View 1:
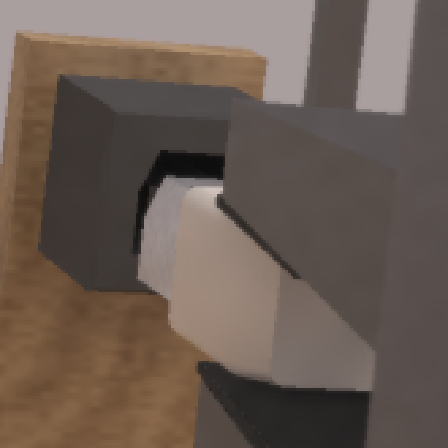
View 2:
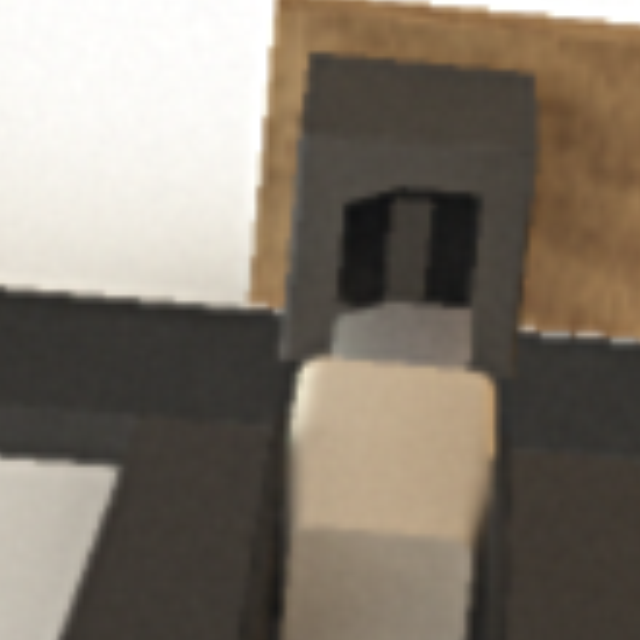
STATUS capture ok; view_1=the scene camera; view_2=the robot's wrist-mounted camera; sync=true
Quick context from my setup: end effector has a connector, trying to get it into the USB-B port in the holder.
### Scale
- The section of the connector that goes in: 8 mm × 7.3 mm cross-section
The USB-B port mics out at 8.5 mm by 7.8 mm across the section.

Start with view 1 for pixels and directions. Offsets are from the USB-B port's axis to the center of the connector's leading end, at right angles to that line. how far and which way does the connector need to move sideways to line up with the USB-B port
2.8 mm right
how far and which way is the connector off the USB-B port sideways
2.8 mm left
